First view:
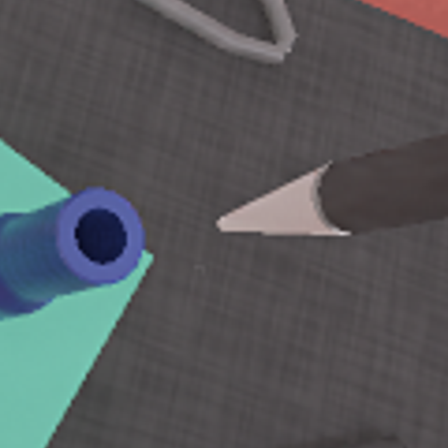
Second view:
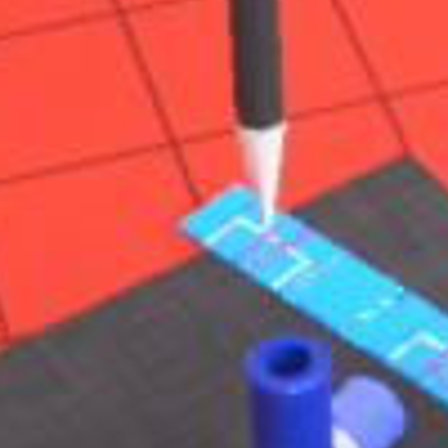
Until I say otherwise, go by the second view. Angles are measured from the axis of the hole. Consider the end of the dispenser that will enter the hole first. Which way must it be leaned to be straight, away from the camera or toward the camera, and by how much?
Toward the camera, 3°
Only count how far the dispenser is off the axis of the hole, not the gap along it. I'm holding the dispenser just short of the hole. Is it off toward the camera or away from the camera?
It's off toward the camera.
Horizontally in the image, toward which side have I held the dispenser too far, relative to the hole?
The left.
